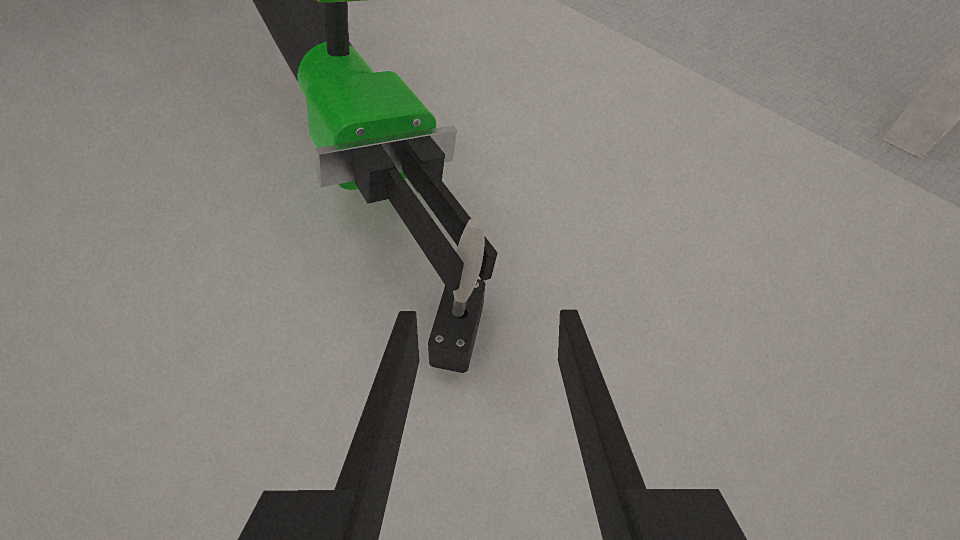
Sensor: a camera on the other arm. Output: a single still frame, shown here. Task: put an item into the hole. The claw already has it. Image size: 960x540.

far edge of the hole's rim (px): [462, 308]
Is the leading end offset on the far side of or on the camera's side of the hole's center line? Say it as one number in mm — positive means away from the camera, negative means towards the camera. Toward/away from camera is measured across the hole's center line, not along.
+0.4
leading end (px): [457, 312]
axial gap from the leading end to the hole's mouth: 0.6 mm
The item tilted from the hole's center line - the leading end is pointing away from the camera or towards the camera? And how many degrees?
towards, 4.1°
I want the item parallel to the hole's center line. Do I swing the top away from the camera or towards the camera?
towards
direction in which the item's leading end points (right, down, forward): [-0.16, 0.68, 0.72]
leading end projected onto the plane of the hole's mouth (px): [457, 312]
